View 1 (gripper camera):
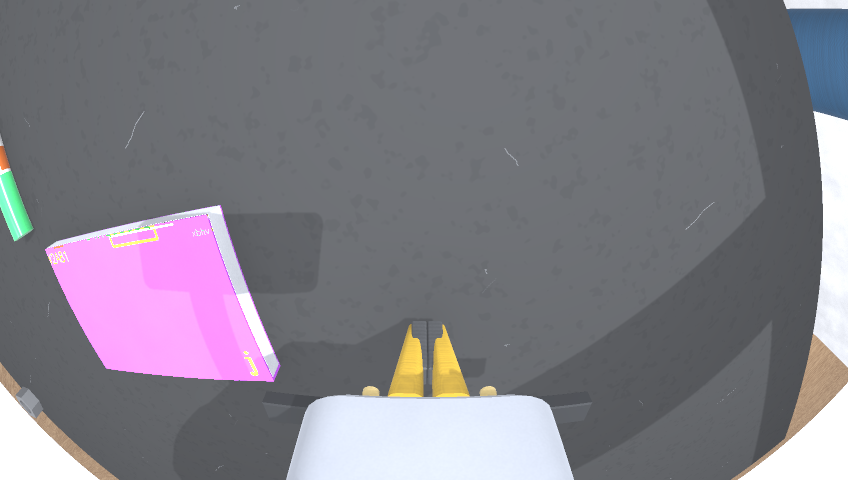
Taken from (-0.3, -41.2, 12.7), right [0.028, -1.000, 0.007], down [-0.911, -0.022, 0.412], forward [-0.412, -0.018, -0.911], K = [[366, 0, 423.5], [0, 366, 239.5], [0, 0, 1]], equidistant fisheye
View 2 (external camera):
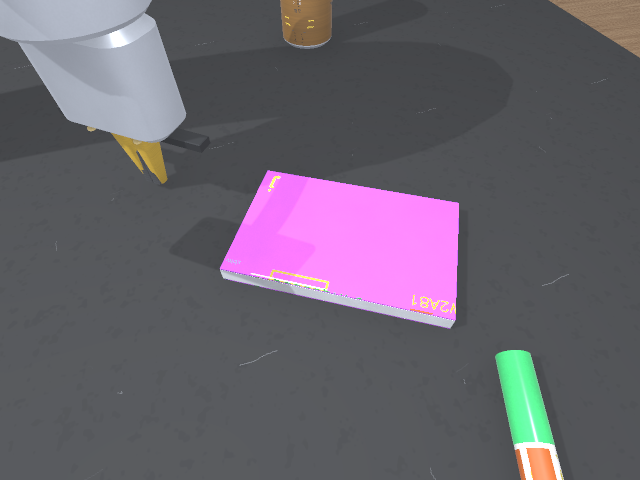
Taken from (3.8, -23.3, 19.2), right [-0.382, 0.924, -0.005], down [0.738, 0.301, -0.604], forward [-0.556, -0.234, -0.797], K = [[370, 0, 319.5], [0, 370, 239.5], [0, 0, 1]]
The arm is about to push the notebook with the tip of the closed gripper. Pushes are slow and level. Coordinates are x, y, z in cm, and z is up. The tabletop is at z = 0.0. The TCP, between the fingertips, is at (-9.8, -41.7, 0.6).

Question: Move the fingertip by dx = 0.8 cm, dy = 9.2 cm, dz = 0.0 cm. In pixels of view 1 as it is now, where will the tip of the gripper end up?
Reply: (219, 301)

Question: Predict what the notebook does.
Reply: It slides along with almost no turn.

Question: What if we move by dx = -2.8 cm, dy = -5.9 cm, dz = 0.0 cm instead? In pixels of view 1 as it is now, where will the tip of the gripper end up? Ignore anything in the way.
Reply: (546, 371)
